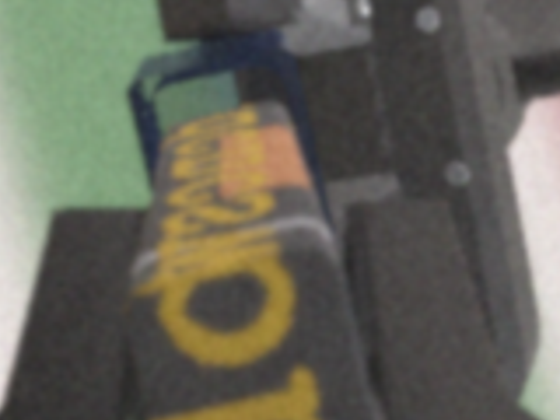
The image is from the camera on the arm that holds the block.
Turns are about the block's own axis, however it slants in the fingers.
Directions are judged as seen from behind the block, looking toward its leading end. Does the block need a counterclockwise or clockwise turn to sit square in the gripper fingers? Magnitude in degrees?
12° clockwise

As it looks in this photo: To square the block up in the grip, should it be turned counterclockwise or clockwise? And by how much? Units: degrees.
12° clockwise
